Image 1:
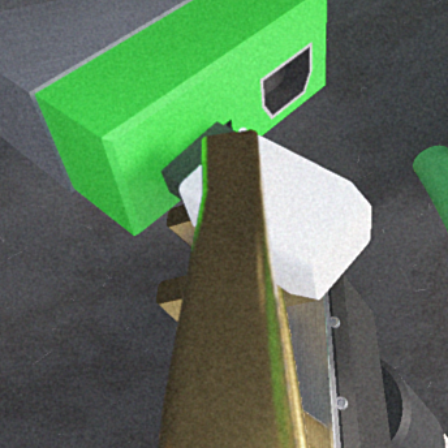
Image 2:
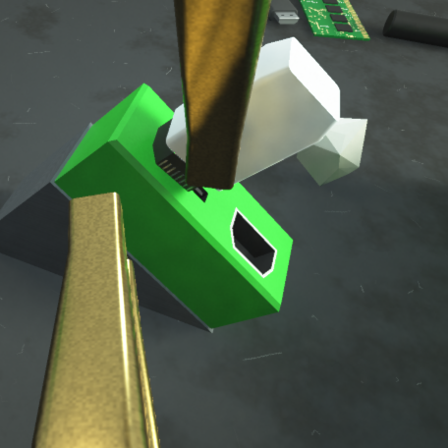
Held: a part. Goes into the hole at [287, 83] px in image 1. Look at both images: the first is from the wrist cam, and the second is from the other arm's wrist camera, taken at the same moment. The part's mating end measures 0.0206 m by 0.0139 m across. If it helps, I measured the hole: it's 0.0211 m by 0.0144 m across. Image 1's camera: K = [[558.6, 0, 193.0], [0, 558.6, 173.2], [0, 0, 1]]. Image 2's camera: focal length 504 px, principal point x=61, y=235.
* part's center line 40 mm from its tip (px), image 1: x=319, y=238
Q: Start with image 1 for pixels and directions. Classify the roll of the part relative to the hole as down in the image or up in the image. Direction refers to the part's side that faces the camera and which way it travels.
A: down
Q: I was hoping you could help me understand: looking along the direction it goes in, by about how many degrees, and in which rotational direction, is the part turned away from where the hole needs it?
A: 7° counterclockwise
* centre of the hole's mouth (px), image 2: x=252, y=245
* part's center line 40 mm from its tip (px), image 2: x=292, y=92
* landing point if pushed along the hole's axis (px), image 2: x=172, y=165
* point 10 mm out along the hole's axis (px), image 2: x=279, y=235
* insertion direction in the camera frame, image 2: [-0.56, 0.34, 0.75]
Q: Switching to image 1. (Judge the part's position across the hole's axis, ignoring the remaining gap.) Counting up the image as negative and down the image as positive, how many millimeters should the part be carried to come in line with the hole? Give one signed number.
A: -31.0 mm
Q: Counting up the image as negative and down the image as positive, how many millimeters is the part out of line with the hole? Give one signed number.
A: +31.0 mm
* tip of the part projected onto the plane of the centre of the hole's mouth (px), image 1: x=190, y=160
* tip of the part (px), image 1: x=194, y=163
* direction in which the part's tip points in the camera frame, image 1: [-0.69, -0.43, 0.59]
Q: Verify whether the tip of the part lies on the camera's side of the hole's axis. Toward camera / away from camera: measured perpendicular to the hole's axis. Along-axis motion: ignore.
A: yes
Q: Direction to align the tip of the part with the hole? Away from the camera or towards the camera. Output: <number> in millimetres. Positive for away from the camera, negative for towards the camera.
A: 25.6
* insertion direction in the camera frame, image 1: [-0.69, -0.43, 0.59]
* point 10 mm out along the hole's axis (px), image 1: x=315, y=95
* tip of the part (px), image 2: x=176, y=163
